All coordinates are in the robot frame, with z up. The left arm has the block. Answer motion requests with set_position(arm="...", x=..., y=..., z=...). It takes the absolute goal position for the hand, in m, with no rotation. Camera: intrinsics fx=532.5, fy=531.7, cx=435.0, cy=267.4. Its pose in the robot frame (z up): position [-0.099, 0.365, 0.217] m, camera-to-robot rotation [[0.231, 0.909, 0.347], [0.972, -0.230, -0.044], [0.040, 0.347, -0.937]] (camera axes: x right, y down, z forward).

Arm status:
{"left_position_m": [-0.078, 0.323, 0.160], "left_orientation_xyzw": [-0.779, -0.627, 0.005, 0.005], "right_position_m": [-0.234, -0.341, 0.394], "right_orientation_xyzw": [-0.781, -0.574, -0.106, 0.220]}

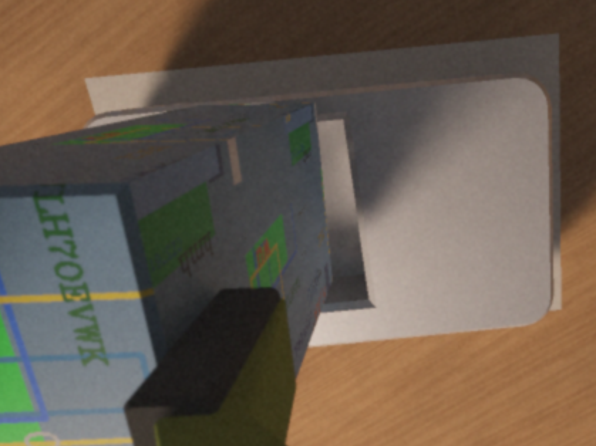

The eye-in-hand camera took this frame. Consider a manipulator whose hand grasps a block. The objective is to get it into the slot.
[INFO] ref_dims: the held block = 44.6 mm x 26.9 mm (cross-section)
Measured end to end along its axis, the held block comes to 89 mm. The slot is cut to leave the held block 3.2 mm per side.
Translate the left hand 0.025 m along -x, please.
set_position(arm="left", x=-0.103, y=0.323, z=0.160)
